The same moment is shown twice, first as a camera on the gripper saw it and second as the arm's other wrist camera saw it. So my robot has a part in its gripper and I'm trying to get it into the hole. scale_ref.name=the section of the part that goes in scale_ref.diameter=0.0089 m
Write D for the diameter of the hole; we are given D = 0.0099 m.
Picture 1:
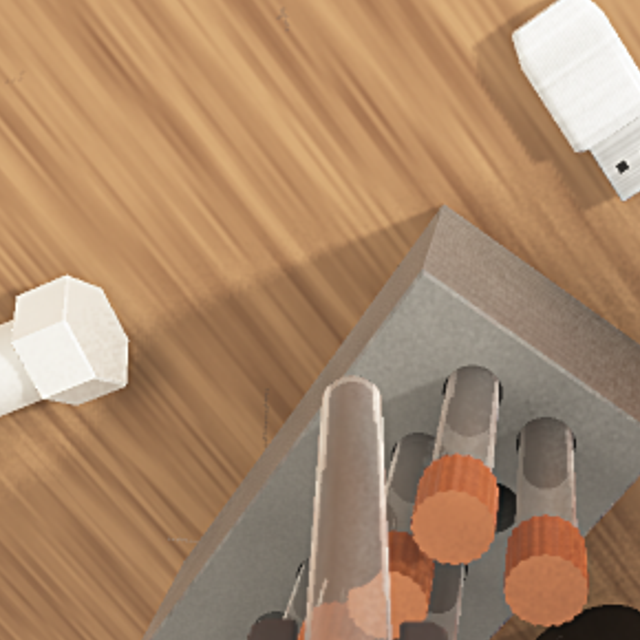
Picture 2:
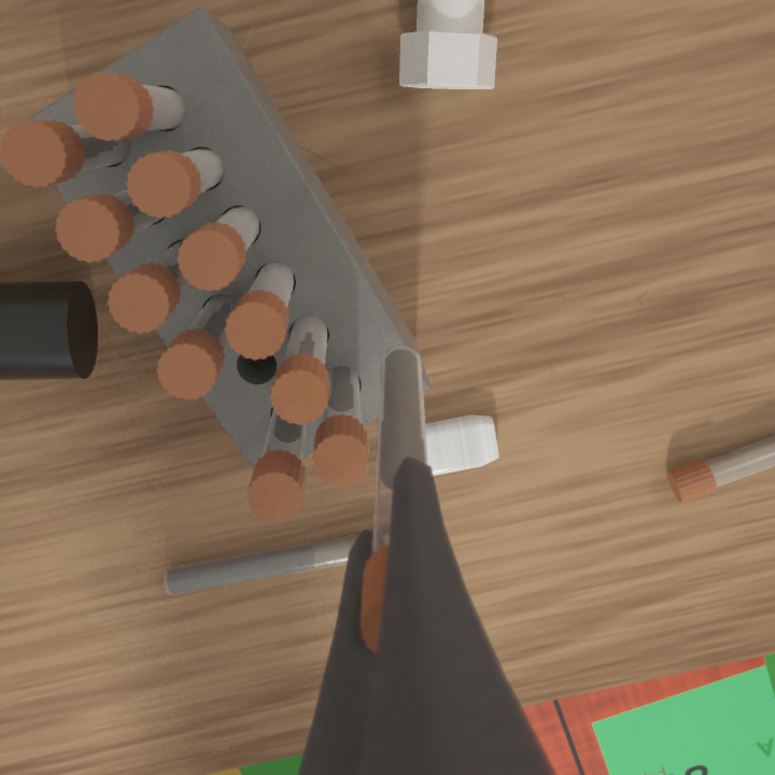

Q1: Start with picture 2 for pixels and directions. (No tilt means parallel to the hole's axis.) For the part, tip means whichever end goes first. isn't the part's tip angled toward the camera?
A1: yes
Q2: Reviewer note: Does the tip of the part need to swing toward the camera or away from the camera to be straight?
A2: The tip needs to swing 7° away from the camera.
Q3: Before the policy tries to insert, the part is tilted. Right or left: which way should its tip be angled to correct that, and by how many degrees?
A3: Left, 3 degrees
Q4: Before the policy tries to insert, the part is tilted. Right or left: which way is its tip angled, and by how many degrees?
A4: Right, 3 degrees
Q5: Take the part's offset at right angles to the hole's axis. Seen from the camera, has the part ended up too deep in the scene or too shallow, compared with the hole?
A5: Too shallow
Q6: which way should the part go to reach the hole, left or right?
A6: left
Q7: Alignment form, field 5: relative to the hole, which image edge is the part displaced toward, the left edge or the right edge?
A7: Right edge
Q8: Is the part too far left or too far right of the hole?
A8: right
